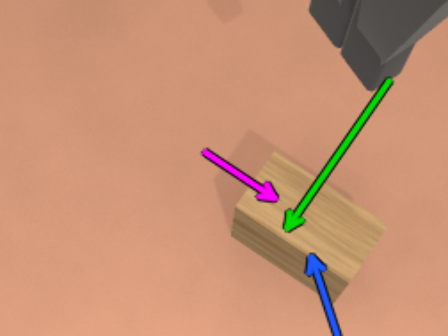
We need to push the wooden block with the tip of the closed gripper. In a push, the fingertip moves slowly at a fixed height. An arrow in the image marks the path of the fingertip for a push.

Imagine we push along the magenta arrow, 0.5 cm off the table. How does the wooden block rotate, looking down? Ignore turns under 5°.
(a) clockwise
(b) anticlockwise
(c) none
a
